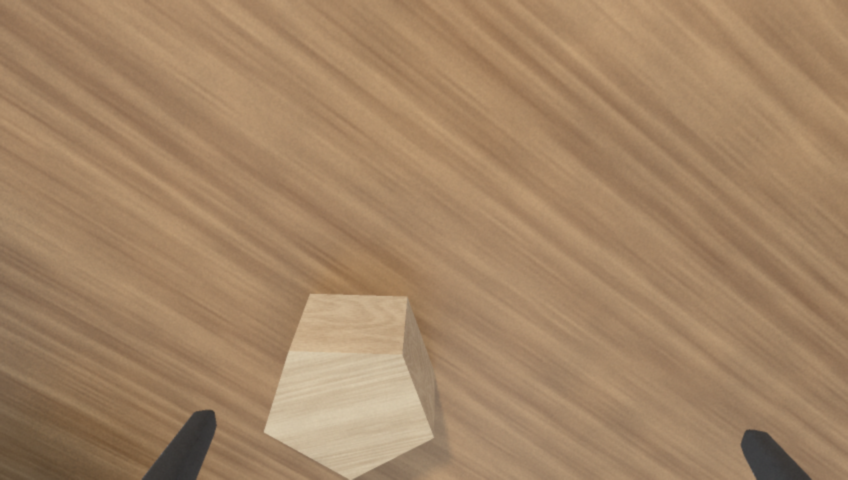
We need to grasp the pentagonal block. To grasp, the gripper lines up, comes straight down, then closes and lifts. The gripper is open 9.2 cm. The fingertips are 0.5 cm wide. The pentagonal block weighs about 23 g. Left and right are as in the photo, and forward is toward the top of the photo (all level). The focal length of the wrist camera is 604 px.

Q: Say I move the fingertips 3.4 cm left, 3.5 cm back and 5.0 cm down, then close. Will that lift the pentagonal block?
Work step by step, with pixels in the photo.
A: Open fingertips: [172, 387] and [505, 399]
Their height above the table: 1.9 cm
Way in: clear.
The fingers overlap it by 0.9 cm from their tips.
Width at the pads: 4.2 cm
Once gripped, the pads press on it about 20° from head-on.
Weight: about 23 g
Center of mass: [354, 379], 0.1 cm horizontally from the middle of where it's gripped
The pads can hold that.
Answer: Yes
